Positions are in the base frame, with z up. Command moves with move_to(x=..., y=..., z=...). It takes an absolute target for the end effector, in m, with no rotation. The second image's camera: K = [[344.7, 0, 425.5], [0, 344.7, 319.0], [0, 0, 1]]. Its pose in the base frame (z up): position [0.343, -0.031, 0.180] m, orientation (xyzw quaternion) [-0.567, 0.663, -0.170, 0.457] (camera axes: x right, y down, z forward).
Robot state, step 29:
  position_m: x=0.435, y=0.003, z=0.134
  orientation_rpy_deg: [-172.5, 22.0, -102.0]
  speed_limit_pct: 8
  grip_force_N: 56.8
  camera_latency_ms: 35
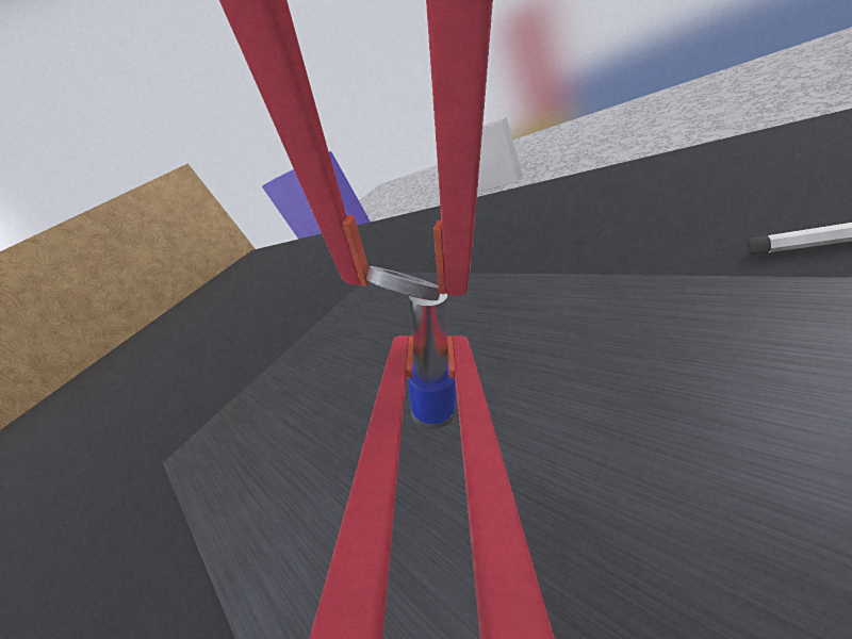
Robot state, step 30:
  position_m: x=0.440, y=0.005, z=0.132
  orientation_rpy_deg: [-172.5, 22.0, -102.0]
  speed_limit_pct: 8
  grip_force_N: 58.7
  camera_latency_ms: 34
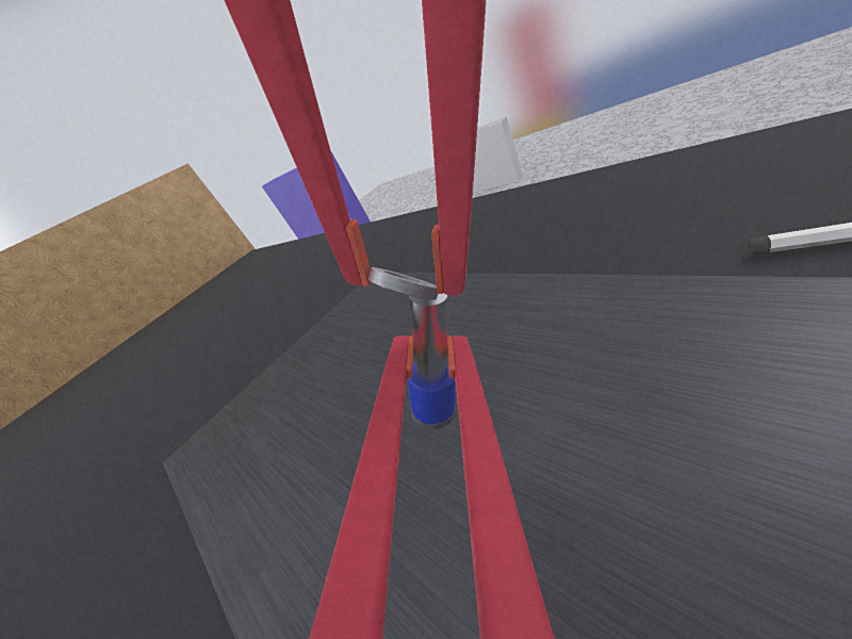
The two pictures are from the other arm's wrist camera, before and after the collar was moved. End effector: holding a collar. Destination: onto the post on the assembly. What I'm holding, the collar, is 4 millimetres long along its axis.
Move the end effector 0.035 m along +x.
move_to(x=0.475, y=0.005, z=0.132)

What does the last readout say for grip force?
58.7 N

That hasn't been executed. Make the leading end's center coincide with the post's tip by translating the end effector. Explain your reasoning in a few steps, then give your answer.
Now at x=0.440, y=0.005, z=0.132
Move by x=0.007, y=-0.005, z=-0.009
x: 0.440 + 0.007 = 0.447
y: 0.005 - 0.005 = 0.000
z: 0.132 - 0.009 = 0.123
Answer: move_to(x=0.447, y=0.000, z=0.123)
